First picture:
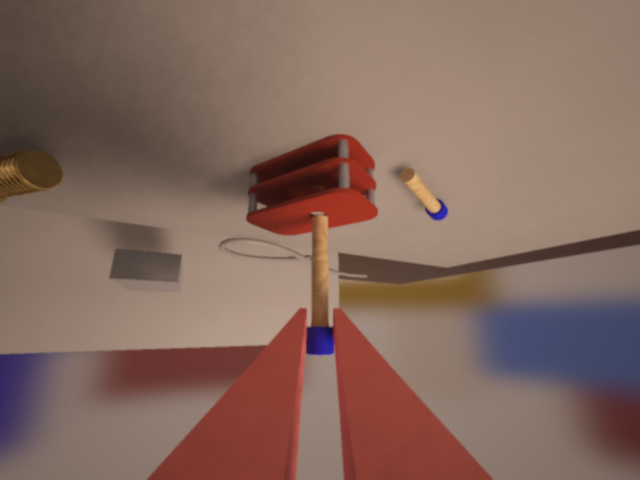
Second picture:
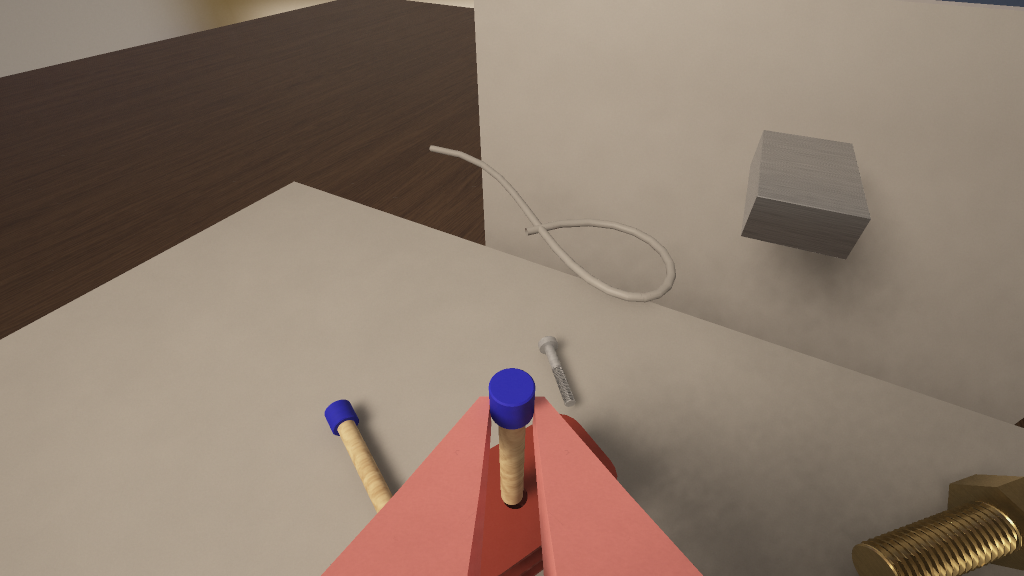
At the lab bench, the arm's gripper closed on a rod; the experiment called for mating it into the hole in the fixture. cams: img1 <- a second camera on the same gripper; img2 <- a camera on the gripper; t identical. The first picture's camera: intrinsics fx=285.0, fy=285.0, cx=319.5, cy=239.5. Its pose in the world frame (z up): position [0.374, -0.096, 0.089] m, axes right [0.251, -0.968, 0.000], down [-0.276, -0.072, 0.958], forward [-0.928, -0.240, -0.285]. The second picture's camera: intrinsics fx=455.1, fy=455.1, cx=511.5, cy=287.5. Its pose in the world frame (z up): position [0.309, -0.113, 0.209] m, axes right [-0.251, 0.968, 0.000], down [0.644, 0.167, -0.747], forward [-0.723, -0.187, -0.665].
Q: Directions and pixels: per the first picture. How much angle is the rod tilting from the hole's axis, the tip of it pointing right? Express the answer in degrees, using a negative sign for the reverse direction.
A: 0
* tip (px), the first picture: (319, 218)
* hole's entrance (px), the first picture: (317, 215)
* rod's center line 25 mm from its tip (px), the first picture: (319, 262)
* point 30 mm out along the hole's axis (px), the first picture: (317, 269)
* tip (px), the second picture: (512, 493)
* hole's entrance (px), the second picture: (514, 496)
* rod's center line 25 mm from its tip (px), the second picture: (512, 461)
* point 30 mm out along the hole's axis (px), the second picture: (515, 457)
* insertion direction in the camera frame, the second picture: [0.00, 0.75, 0.67]
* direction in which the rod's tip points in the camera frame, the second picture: [0.00, 0.75, 0.67]
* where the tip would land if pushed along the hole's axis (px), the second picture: (512, 495)
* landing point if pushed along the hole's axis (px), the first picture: (319, 215)
